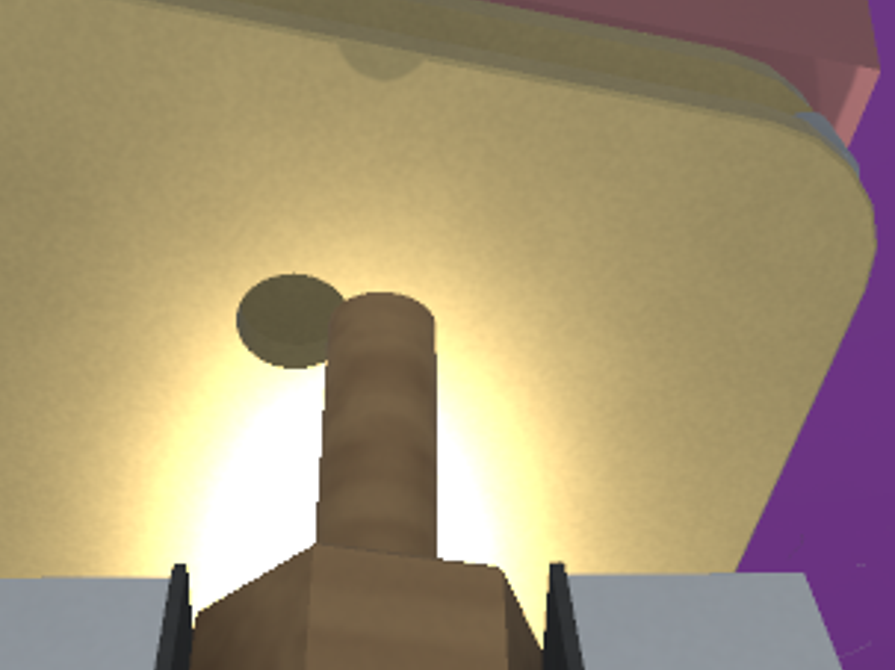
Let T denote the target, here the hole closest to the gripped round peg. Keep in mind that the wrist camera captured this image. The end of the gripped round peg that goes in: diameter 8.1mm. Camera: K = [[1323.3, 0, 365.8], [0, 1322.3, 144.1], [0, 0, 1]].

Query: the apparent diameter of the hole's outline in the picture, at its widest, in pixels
116
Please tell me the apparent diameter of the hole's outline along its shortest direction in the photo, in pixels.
95
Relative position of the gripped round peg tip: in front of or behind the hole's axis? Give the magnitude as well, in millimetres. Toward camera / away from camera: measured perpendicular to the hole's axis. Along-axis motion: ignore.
11 mm in front
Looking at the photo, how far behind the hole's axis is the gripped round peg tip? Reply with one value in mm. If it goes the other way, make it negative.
-11
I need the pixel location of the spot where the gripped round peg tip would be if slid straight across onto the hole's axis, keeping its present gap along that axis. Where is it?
(284, 438)
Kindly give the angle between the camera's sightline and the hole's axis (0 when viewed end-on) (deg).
35
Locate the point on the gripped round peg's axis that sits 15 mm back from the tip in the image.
(377, 501)
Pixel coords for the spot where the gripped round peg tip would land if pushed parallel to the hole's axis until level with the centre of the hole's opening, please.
(379, 219)
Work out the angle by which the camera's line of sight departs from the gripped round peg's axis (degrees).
50
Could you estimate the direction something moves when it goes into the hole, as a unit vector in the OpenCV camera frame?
[0.00, -0.46, 0.89]
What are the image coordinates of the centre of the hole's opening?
(293, 322)
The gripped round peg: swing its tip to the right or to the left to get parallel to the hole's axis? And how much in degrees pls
1° left
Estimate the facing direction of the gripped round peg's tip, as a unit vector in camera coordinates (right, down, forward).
[0.03, -0.68, 0.74]
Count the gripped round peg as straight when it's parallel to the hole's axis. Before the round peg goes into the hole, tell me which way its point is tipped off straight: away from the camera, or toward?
Toward
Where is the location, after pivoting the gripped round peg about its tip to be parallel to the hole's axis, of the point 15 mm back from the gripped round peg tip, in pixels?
(385, 461)
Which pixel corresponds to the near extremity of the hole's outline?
(294, 273)
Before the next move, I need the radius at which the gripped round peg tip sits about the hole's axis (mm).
13
